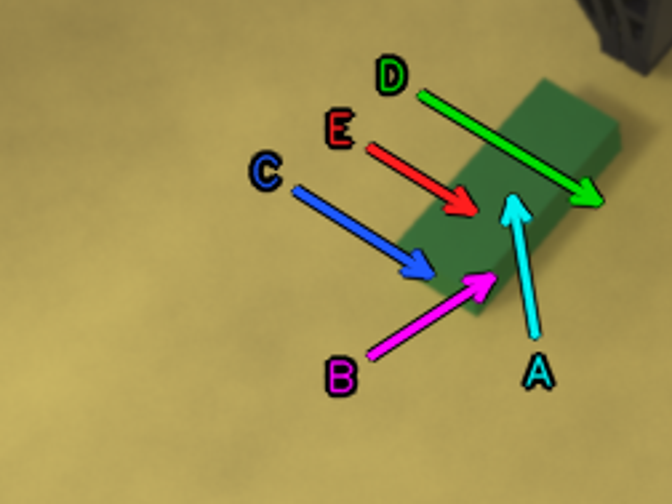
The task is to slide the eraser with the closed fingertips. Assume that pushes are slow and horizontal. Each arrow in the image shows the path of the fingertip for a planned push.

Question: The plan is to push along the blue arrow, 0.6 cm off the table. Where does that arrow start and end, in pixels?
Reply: From (297, 190) to (428, 273)

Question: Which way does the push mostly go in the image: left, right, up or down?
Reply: right

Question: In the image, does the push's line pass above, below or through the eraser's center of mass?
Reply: Below it

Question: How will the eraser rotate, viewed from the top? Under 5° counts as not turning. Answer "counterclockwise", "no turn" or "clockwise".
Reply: counterclockwise
